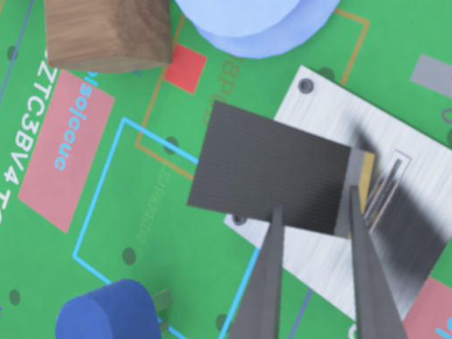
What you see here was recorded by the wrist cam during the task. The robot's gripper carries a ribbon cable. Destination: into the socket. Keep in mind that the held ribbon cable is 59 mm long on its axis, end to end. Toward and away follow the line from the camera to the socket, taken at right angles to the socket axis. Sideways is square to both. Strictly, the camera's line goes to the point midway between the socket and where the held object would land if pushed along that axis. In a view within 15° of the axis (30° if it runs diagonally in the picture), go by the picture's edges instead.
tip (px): (365, 197)
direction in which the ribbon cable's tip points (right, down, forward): [0.77, 0.31, 0.56]
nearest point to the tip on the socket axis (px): (372, 201)
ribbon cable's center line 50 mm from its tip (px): (230, 159)
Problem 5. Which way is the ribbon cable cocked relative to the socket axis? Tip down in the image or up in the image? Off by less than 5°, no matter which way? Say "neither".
down
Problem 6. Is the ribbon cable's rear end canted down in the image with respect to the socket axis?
no
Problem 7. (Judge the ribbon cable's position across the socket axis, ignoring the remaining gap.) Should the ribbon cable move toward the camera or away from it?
toward
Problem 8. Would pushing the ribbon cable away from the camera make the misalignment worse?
Yes
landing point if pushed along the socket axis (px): (372, 194)
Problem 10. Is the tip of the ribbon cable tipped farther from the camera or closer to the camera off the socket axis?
closer
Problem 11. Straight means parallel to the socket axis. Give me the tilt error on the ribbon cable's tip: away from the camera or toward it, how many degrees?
Toward the camera, 20°
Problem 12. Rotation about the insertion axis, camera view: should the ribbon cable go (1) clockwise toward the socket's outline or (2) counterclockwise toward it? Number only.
1
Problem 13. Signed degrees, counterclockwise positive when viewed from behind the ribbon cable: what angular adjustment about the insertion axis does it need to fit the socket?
-27
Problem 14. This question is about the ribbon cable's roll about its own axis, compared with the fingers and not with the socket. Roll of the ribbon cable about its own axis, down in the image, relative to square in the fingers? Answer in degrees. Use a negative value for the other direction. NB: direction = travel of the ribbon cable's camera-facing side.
19
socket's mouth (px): (378, 198)
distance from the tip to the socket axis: 2.5 mm
